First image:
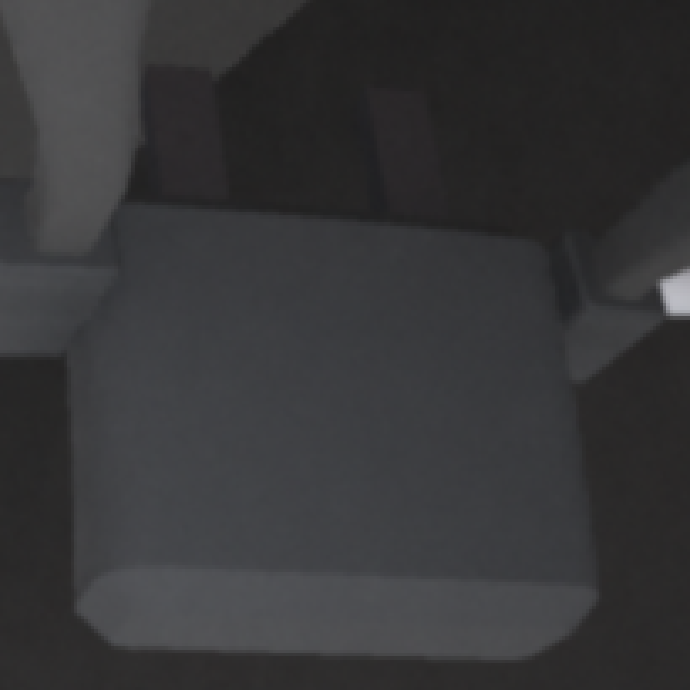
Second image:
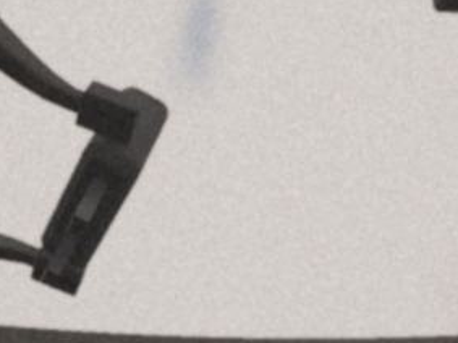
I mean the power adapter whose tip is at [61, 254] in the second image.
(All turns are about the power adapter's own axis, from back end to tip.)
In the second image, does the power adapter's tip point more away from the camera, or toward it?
Toward
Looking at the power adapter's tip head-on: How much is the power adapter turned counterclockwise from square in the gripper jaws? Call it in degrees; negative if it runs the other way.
-8
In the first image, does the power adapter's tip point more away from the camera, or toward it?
Away
